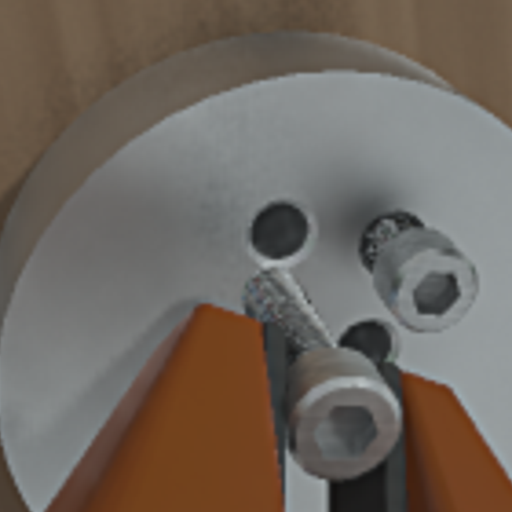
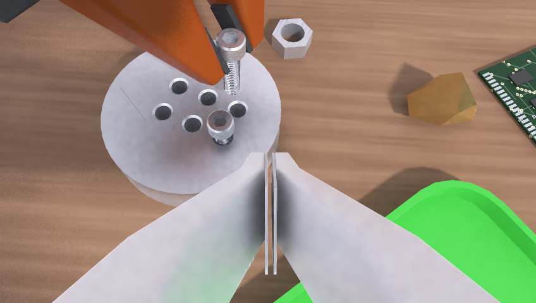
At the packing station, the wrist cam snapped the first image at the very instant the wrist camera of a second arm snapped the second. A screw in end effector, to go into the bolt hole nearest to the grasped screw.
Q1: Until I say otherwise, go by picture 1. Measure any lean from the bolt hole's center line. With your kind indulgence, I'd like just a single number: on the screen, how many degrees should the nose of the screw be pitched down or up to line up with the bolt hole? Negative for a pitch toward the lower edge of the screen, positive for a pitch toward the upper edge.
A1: +2°

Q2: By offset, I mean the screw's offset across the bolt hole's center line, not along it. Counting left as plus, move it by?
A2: -3.3 mm

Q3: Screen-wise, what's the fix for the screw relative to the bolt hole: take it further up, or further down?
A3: Take it further up on the screen.

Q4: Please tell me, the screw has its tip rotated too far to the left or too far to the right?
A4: Too far to the right.

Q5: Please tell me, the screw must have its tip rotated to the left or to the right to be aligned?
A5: To the left.
